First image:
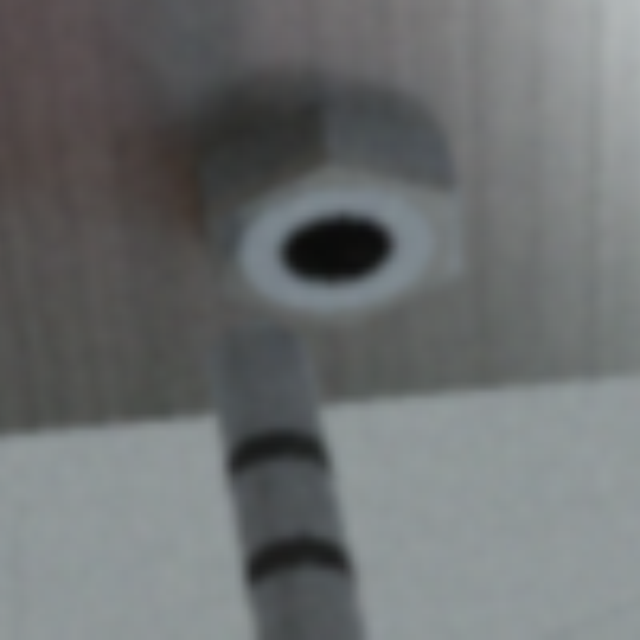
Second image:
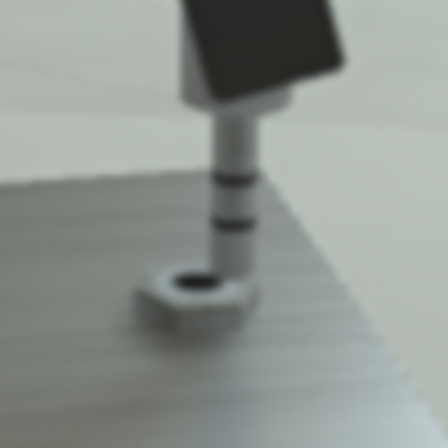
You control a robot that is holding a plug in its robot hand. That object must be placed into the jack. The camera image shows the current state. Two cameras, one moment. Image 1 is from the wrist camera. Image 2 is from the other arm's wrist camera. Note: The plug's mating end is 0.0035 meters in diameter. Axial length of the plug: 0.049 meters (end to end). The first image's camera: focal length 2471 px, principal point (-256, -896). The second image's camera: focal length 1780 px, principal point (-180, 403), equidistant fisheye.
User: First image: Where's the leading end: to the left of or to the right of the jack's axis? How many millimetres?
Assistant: left, 3.4 mm

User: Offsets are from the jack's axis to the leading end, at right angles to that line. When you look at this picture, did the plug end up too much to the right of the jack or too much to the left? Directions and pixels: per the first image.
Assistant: left

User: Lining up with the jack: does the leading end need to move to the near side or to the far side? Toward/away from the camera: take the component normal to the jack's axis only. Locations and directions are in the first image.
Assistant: near side

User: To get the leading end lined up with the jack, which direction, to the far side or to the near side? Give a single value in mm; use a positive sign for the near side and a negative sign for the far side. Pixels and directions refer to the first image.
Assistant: 1.6
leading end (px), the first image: (254, 342)
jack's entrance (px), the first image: (336, 248)
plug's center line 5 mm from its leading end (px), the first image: (281, 484)
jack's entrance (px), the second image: (197, 282)
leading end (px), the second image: (231, 275)
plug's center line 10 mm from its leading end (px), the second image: (235, 149)
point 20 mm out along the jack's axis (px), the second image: (200, 31)
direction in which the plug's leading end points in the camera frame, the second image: [0.07, 0.87, 0.48]
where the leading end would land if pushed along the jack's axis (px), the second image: (230, 299)
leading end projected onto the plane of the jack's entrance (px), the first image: (244, 290)
